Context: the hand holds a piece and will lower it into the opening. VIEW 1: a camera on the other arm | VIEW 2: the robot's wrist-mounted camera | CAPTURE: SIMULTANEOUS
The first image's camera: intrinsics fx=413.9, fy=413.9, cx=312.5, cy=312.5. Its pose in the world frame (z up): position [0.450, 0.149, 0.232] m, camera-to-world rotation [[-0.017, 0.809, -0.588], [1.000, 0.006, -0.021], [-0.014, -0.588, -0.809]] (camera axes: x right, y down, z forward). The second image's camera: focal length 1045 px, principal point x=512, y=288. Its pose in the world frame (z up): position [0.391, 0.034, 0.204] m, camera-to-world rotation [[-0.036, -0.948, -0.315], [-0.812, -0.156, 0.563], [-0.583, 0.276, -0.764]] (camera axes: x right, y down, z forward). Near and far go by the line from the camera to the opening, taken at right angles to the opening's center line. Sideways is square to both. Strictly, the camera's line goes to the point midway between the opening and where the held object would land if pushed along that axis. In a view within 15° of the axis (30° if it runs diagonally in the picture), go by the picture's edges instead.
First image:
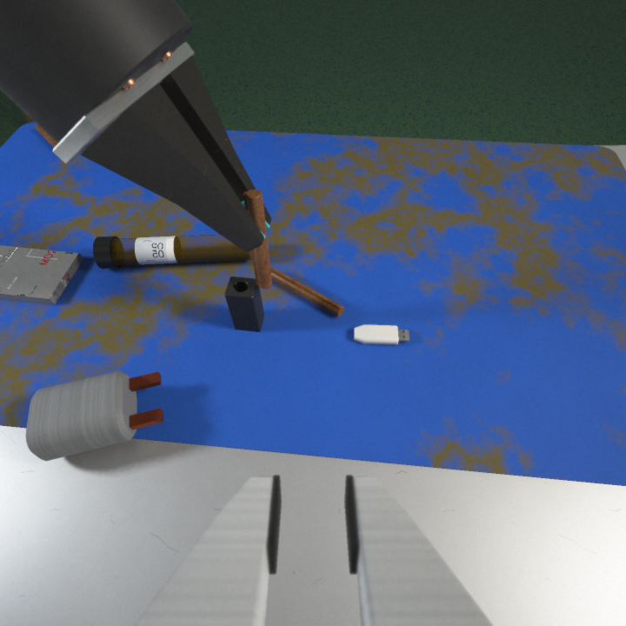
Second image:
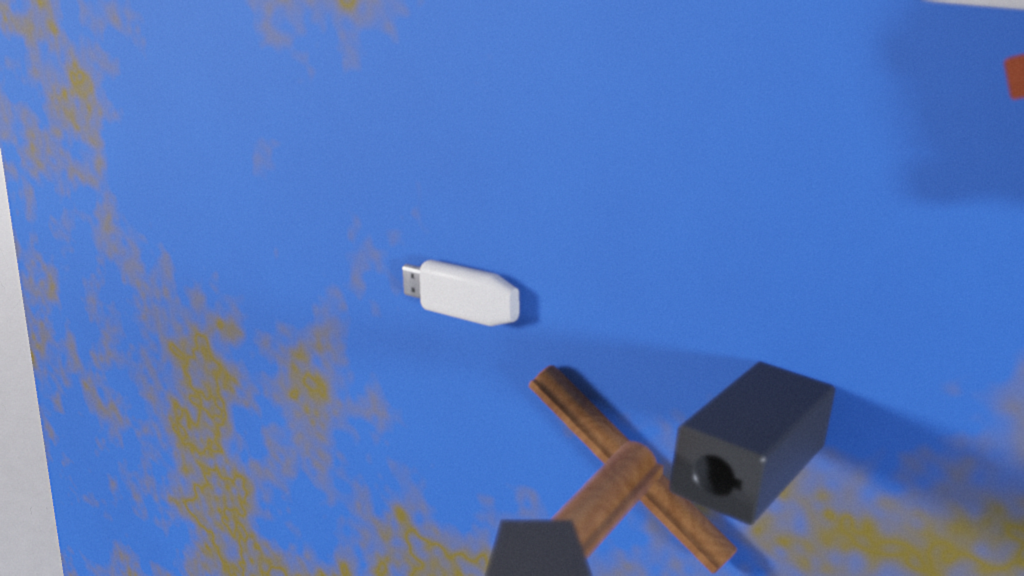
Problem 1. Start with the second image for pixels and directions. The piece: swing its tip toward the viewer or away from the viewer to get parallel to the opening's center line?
Away

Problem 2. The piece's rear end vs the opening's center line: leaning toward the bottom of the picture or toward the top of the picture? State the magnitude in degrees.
Down, 5°

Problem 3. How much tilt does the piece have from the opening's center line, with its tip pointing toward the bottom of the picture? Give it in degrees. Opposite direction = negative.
-5

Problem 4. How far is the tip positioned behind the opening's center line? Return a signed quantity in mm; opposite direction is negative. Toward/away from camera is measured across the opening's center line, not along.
8.9

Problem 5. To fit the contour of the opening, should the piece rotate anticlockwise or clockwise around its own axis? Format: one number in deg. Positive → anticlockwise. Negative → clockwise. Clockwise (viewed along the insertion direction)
1

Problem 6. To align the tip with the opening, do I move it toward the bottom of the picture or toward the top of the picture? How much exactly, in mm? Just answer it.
Down, 10.9 mm

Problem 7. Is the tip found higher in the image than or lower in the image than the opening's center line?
Higher
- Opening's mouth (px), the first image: x=241, y=286
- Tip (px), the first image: x=265, y=285
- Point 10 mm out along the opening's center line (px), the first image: x=238, y=274
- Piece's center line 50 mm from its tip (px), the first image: x=255, y=207
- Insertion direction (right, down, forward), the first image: [0.01, 0.59, 0.81]
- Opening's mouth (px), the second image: x=714, y=475
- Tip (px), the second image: x=639, y=458
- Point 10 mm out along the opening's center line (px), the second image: x=688, y=500
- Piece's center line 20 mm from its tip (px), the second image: x=582, y=519
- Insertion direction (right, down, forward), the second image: [0.58, -0.28, 0.76]
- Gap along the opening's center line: 1.6 mm
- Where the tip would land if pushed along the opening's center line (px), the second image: x=644, y=454
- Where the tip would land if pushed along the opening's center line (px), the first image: x=265, y=287

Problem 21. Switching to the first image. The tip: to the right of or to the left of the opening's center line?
Right

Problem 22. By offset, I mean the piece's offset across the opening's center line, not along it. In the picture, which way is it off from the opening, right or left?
right
